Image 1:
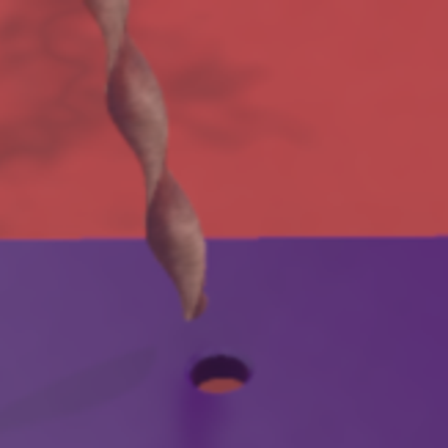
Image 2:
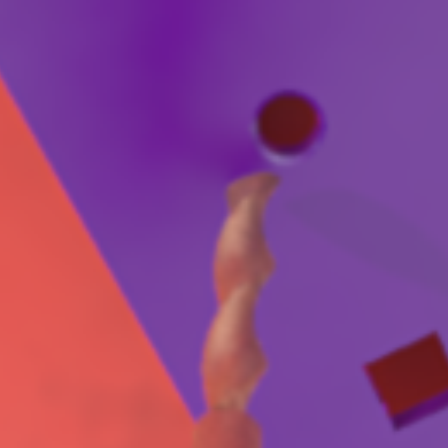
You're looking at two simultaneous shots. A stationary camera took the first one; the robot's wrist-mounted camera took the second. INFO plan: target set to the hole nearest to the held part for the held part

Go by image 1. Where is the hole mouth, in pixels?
(219,369)
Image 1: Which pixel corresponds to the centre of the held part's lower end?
(195,307)
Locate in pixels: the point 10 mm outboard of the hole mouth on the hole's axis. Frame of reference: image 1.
(211,290)
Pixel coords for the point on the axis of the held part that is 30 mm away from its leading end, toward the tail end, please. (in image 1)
(113,28)
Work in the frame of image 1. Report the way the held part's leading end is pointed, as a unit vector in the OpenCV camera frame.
[0.18, 0.79, 0.58]
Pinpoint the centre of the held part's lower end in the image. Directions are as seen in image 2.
(253,186)
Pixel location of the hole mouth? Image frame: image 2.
(288,127)
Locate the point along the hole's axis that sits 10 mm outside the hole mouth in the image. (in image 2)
(295,160)
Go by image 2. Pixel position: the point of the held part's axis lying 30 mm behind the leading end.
(232,392)
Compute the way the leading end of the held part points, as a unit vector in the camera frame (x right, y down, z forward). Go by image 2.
[0.06, -0.71, 0.70]
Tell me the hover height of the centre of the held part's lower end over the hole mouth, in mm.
3.9 mm
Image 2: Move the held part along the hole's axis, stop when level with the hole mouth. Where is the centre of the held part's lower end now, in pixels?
(251,173)
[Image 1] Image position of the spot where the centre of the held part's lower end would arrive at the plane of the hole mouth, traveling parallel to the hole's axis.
(198,337)
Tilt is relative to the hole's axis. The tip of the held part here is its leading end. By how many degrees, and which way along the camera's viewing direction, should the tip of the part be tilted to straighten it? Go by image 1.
13° away from the camera
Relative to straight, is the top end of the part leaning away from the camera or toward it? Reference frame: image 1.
It leans 13 degrees away from the camera.
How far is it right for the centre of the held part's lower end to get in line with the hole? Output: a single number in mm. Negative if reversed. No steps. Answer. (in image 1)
+1.8
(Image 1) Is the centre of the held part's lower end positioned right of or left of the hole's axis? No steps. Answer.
Left
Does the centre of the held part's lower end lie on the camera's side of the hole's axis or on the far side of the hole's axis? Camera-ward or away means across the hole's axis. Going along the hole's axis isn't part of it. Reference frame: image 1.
Far side
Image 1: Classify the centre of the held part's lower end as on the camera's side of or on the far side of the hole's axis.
Far side
